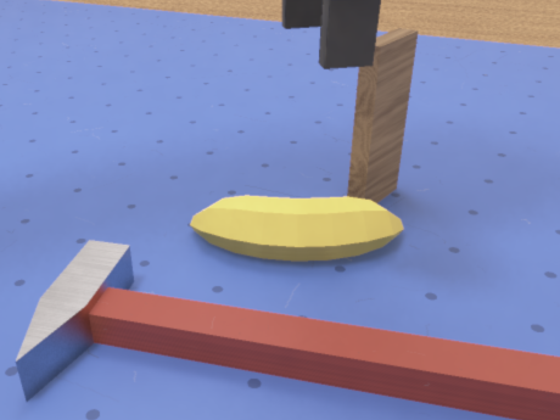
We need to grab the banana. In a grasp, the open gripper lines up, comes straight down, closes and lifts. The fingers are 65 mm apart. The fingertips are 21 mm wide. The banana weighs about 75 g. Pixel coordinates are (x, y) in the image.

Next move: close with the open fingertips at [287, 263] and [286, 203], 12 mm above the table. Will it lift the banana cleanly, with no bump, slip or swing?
Yes.
